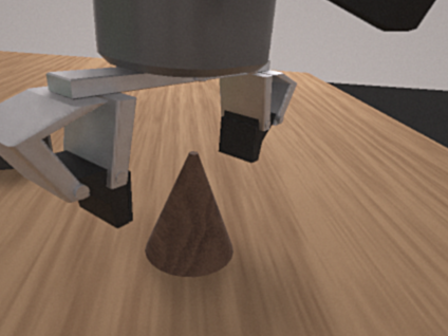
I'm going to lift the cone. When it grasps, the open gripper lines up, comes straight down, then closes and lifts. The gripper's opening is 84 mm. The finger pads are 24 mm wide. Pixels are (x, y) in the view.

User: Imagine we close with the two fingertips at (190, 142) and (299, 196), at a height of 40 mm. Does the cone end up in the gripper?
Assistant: No
